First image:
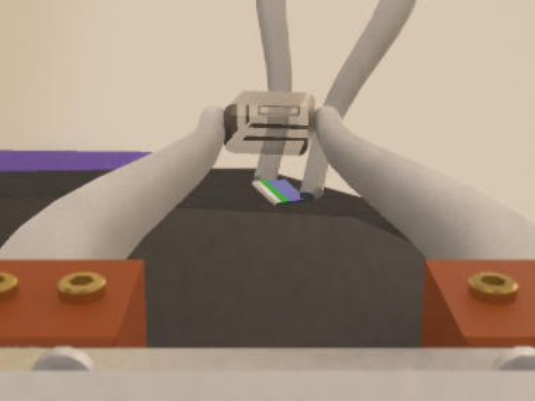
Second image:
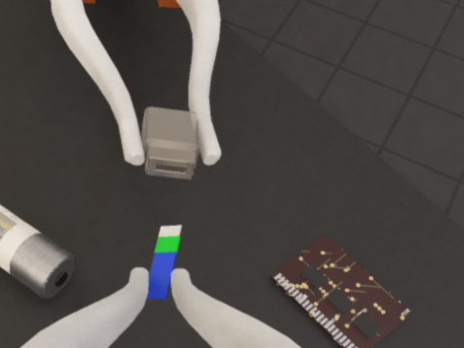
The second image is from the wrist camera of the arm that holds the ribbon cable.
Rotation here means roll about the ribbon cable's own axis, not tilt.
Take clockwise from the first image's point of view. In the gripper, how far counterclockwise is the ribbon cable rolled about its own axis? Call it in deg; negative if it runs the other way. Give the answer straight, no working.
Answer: -30
